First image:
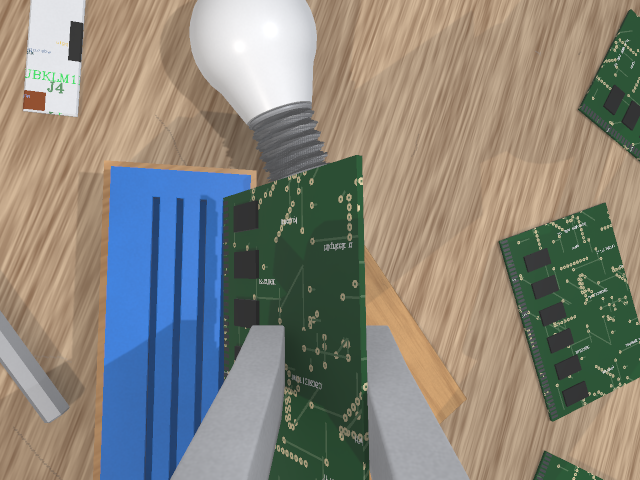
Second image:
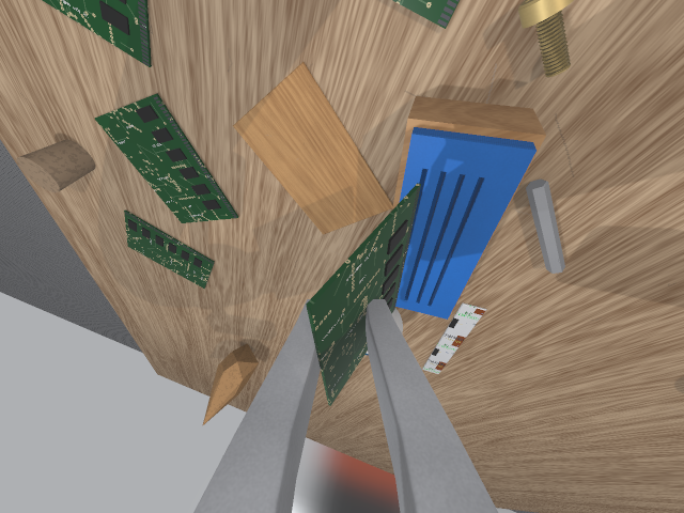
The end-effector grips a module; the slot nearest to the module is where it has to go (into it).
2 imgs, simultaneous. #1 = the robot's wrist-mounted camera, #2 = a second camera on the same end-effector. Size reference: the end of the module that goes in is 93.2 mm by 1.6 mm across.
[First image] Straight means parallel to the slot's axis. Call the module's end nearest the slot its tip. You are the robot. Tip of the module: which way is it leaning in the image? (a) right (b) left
b
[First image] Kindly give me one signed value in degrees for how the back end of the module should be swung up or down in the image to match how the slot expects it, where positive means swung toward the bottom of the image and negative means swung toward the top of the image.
+2°
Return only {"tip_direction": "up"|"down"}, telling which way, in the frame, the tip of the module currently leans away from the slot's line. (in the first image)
{"tip_direction": "down"}
